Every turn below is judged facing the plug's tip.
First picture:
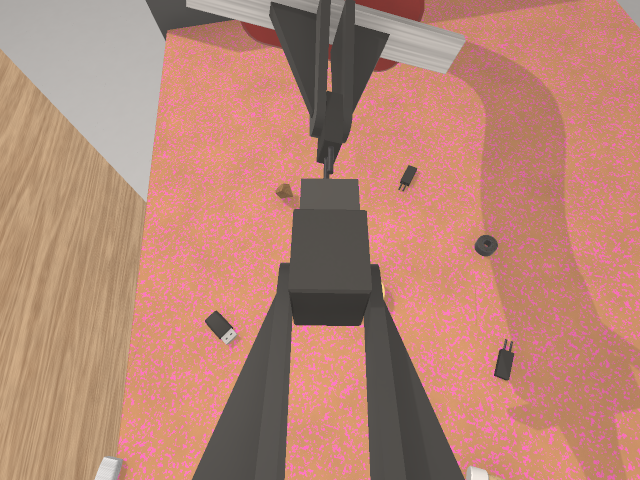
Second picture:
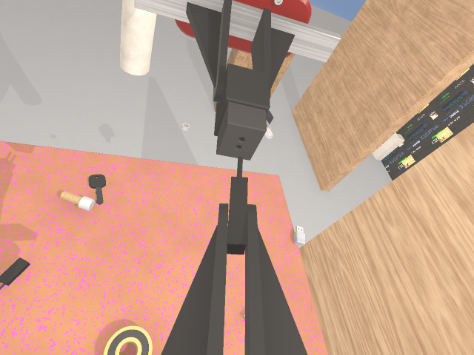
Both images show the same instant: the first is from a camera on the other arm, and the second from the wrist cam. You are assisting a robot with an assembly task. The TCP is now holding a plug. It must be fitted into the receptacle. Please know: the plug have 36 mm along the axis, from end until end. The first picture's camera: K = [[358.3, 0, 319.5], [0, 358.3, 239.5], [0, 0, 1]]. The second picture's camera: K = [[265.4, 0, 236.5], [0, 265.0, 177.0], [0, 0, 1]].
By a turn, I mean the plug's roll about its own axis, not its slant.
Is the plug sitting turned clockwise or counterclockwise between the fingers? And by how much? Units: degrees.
Counterclockwise, 0.1 degrees
